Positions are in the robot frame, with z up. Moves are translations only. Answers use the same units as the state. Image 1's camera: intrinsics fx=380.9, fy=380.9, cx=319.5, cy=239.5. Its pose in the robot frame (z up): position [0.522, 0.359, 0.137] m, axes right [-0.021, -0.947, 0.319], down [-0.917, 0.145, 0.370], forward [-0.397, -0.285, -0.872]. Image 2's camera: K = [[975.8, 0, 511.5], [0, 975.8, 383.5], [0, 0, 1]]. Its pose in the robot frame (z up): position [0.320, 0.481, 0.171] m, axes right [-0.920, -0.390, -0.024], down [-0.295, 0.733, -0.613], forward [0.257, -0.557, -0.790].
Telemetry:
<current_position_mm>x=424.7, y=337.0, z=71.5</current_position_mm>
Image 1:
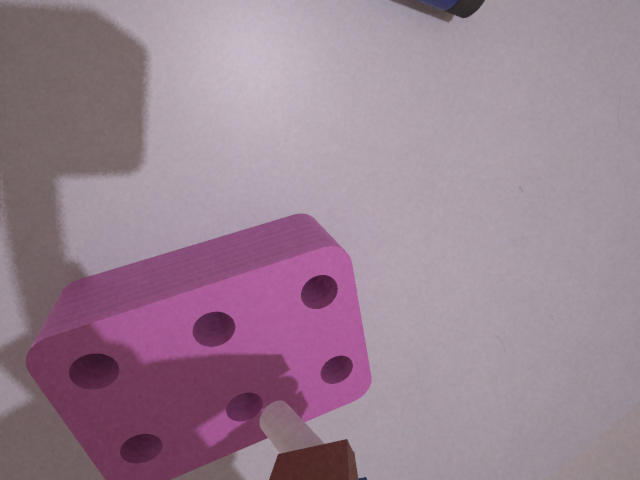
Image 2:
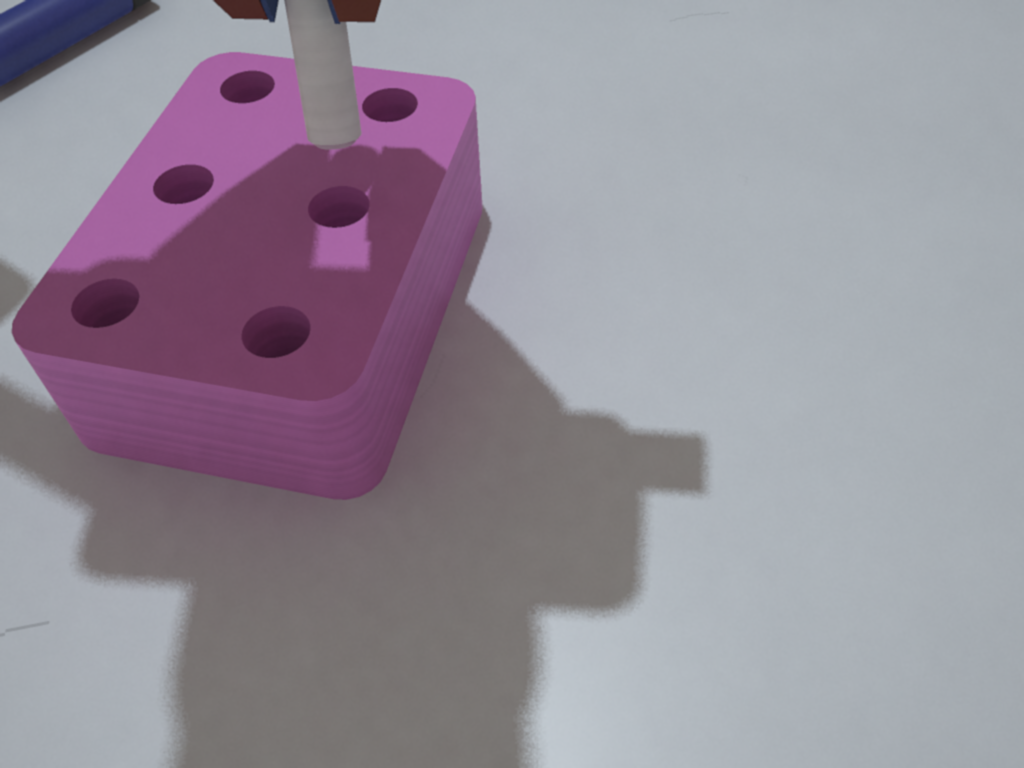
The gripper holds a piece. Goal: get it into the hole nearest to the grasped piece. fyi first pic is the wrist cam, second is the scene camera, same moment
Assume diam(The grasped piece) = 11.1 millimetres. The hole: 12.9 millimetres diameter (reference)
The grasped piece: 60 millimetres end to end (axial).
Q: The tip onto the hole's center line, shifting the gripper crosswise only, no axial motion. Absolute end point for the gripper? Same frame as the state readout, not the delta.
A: x=421.1, y=345.2, z=71.5

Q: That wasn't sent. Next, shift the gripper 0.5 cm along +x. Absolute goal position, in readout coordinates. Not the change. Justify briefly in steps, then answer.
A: Now at x=424.7, y=337.0, z=71.5
Move by x=5.0, y=0.0, z=0.0
x: 424.7 + 5.0 = 429.7
y: 337.0 + 0.0 = 337.0
z: 71.5 + 0.0 = 71.5
So: x=429.7, y=337.0, z=71.5
